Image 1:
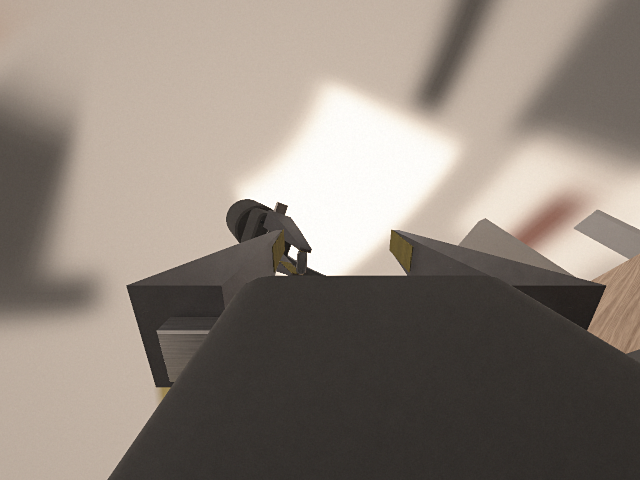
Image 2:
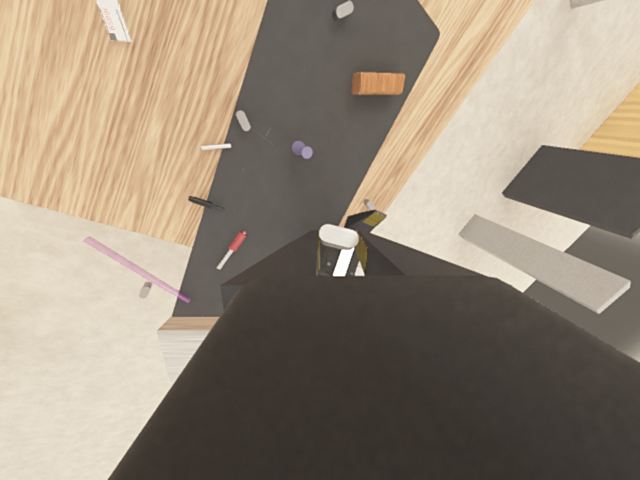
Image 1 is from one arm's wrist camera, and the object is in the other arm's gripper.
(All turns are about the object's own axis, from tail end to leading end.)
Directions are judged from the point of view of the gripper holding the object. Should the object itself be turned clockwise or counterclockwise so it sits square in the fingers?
Counterclockwise
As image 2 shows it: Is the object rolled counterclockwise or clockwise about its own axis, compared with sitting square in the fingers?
Clockwise
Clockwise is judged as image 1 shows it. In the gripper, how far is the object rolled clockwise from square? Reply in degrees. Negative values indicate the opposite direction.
-15
